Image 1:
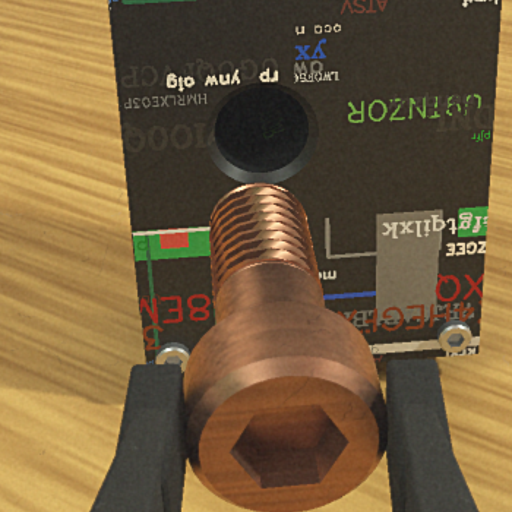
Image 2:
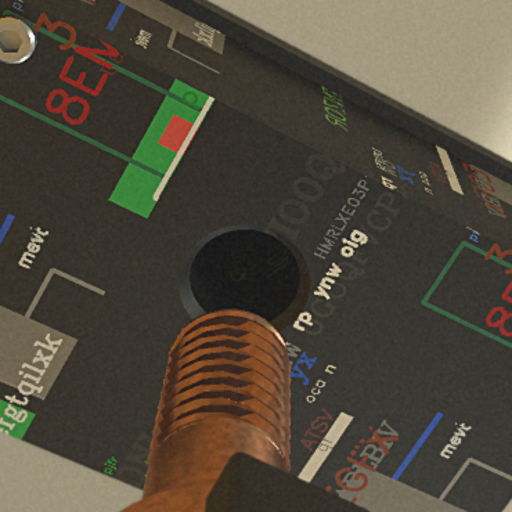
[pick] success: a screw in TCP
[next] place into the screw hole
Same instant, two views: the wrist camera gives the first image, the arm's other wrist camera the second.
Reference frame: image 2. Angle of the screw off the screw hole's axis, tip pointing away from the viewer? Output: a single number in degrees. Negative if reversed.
1

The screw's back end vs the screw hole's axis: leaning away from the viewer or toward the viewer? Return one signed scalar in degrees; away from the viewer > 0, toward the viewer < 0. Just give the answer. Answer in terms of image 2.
-1

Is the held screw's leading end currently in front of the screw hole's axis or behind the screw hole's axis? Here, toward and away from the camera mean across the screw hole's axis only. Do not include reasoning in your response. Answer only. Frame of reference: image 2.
in front

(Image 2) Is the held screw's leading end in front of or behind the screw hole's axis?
in front
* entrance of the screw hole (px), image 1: x=262, y=134
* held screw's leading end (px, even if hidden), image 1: x=257, y=222
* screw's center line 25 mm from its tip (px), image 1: x=270, y=315
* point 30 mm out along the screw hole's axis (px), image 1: x=277, y=218
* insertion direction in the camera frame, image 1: [-0.09, -0.44, 0.89]
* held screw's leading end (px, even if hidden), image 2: x=230, y=358
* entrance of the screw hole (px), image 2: x=244, y=284
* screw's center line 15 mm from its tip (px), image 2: x=222, y=432
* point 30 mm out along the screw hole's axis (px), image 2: x=238, y=404
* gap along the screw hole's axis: 26.0 mm
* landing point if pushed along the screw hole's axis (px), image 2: x=236, y=261
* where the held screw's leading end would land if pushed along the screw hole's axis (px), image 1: x=246, y=150

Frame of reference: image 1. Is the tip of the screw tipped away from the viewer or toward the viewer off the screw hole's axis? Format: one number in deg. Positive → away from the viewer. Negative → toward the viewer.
-1

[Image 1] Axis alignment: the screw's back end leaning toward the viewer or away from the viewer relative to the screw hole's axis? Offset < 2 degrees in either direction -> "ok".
ok
